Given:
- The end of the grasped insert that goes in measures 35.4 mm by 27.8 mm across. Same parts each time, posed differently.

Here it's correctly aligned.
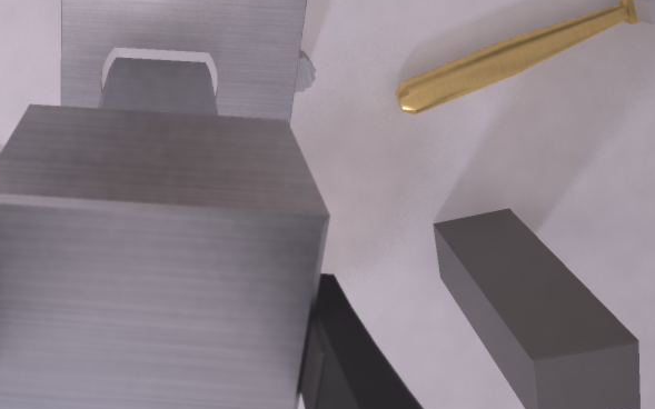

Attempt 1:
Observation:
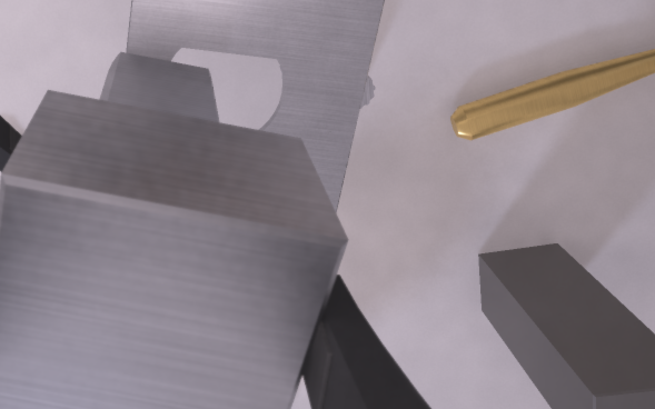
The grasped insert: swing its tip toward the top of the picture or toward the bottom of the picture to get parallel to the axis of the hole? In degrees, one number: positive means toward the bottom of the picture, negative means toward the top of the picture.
2
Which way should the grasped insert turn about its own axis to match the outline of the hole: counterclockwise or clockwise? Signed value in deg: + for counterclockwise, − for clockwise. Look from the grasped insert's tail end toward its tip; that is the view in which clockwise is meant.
4
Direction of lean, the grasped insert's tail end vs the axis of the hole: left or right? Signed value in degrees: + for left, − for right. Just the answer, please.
-1
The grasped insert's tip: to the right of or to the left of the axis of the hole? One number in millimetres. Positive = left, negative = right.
21.3
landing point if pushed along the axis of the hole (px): [158, 87]

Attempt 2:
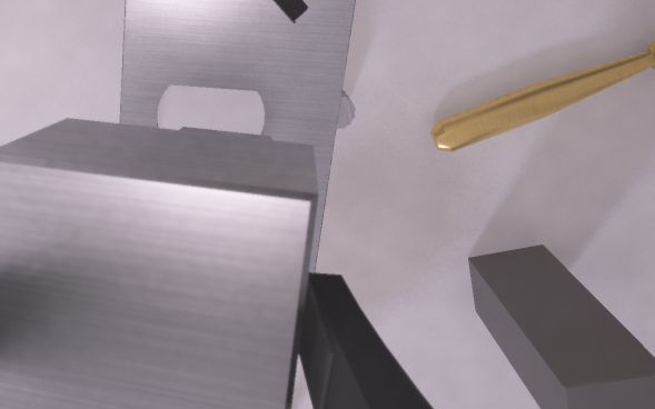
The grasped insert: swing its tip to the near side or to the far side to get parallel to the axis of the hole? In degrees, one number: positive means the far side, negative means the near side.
-9
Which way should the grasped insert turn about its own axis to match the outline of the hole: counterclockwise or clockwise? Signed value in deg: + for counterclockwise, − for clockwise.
0
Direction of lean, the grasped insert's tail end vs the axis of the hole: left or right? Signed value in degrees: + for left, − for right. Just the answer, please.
7
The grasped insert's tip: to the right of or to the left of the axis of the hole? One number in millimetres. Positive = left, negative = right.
-3.9
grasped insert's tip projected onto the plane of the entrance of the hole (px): [222, 138]
